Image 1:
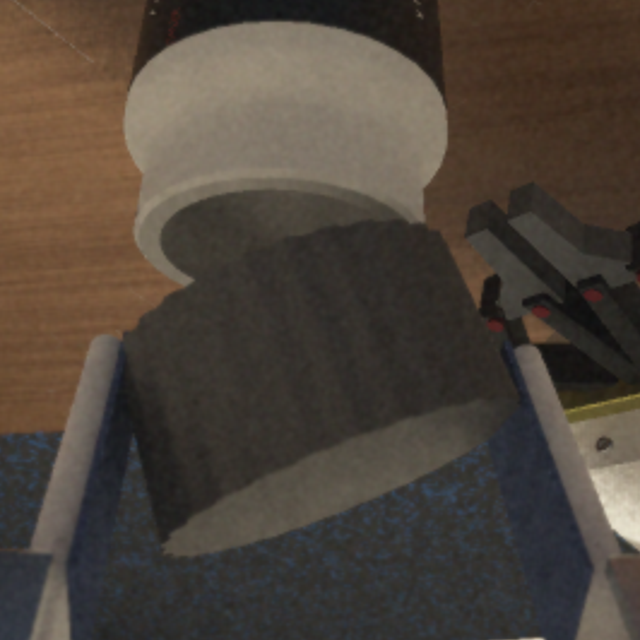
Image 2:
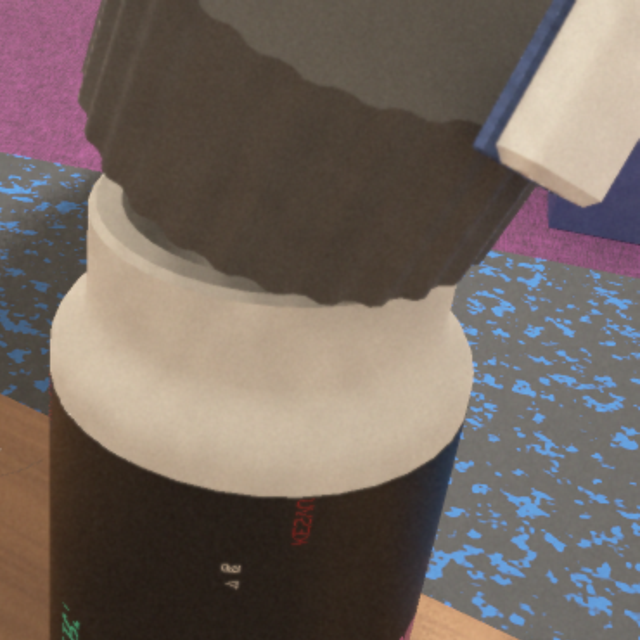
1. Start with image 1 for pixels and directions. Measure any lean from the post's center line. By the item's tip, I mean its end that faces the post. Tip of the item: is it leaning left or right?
Left.
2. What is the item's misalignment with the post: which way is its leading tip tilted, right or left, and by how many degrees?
Left, 21.4 degrees
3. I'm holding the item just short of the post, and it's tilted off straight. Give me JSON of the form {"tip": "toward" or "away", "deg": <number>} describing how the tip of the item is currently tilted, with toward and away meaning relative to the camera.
{"tip": "toward", "deg": 1.9}
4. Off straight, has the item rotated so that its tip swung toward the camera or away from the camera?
Toward the camera
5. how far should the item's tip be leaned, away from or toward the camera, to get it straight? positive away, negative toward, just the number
+1.9°
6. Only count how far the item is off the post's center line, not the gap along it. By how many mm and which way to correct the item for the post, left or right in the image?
1.9 mm left
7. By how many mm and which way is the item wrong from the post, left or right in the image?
1.9 mm right
